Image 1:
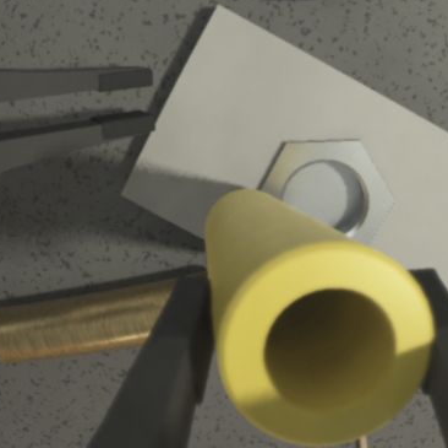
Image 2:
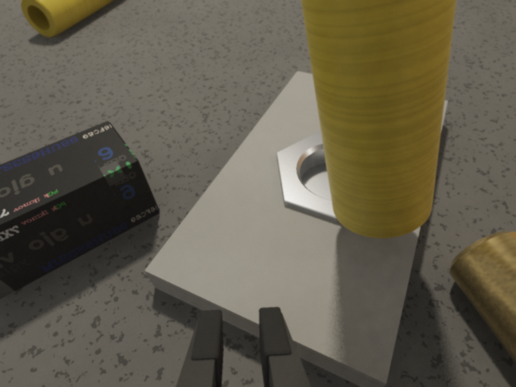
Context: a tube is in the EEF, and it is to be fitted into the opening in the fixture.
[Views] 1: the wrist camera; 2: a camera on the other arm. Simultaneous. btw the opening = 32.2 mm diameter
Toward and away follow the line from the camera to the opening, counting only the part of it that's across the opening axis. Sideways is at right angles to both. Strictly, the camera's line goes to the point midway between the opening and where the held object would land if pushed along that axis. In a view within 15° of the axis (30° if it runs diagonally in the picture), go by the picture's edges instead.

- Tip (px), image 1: (247, 231)
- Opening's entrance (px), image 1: (324, 203)
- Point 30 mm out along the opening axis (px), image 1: (333, 228)
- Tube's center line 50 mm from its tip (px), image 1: (263, 255)
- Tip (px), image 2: (379, 201)
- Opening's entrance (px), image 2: (337, 169)
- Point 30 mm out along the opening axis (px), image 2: (348, 110)
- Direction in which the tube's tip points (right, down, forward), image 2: [0.25, 0.72, 0.65]
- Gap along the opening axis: 13.4 mm
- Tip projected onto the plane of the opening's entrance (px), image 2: (371, 225)
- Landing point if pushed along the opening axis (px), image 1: (248, 220)
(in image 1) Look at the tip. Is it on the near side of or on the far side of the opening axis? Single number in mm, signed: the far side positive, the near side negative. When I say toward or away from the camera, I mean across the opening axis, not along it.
3.5
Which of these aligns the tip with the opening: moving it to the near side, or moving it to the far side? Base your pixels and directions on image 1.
Near side
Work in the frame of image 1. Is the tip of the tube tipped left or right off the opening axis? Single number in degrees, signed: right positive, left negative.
-8
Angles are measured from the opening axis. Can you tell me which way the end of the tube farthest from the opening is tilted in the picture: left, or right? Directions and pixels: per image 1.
Right
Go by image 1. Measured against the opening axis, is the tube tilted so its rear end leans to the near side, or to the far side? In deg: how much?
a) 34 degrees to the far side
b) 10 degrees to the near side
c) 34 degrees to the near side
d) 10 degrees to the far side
b
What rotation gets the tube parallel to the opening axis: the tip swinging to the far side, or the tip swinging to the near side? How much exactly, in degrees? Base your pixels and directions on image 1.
Near side, 10 degrees
